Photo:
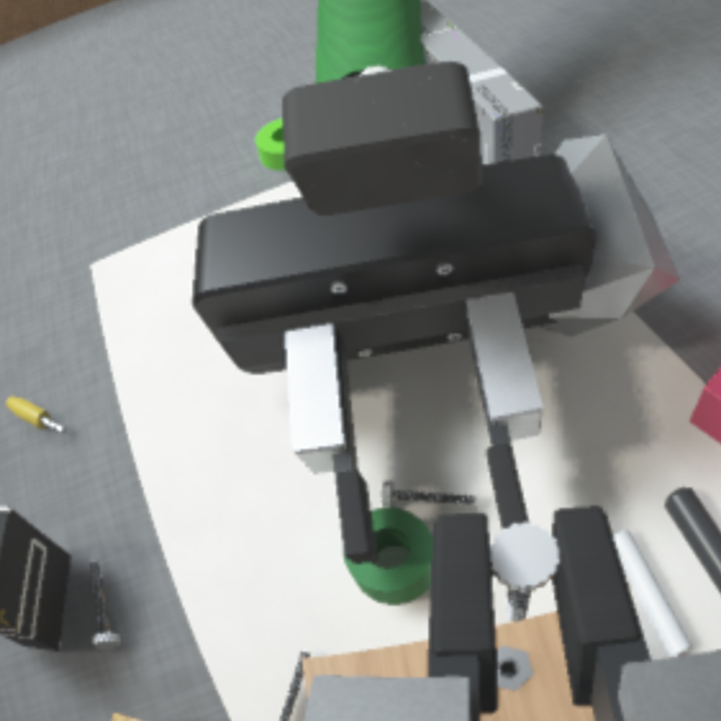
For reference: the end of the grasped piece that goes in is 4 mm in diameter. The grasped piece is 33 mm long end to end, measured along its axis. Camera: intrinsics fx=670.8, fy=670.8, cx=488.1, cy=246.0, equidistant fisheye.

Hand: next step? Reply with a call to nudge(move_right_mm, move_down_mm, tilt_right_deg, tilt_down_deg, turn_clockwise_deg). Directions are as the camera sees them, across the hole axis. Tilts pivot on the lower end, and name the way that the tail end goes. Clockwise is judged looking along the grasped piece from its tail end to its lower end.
nudge(0.0, 0.1, 0, 0, 0)
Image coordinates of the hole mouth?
(508,668)
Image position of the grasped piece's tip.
(516,612)
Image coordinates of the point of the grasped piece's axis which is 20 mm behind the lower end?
(520,580)
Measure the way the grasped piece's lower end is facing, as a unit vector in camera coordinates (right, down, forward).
[0.00, 0.71, 0.70]
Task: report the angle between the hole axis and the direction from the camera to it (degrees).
10
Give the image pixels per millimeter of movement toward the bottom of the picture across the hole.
3.5
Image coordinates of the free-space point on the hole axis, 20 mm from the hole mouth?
(510,654)
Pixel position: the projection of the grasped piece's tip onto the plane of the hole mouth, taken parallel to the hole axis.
(508,667)
